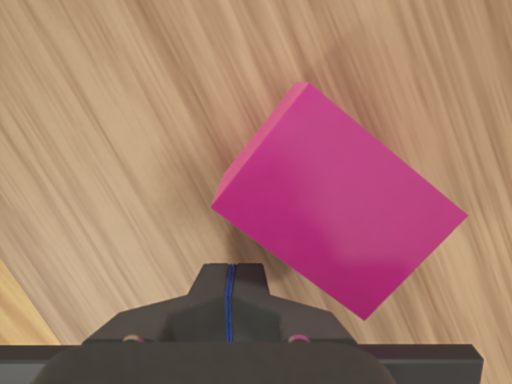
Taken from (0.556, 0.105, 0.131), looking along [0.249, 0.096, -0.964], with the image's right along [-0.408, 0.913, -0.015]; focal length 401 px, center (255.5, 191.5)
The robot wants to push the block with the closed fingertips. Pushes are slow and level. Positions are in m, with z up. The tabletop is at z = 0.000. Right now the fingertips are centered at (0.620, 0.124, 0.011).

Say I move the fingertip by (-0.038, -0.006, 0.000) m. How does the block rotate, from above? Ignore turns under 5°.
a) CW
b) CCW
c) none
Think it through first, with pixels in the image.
The push goes from (233, 289) to (266, 180).
In the image, it goes mostly up.
The center of mass is at (327, 191). Projected to the push's height, it's at (323, 185).
The push's line passes left of the center of mass.
Pushing up, left of the center of mass, turns it clockwise.
Answer: a
